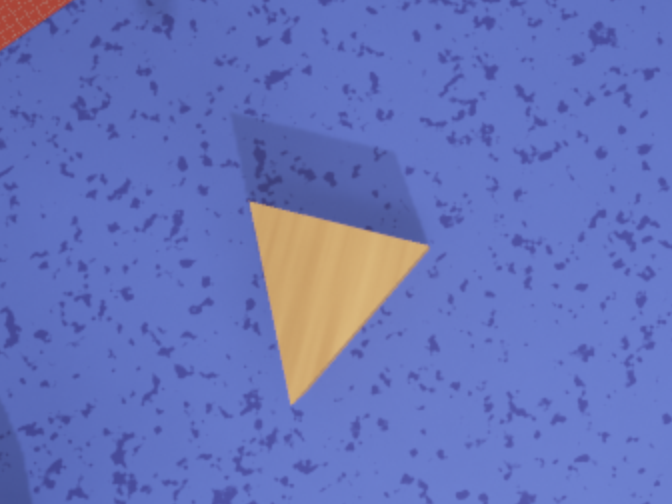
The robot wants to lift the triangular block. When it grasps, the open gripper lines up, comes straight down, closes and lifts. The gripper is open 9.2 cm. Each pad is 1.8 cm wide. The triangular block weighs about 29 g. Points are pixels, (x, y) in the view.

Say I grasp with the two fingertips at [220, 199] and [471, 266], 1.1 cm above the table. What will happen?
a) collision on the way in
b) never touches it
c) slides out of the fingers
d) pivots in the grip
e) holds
e
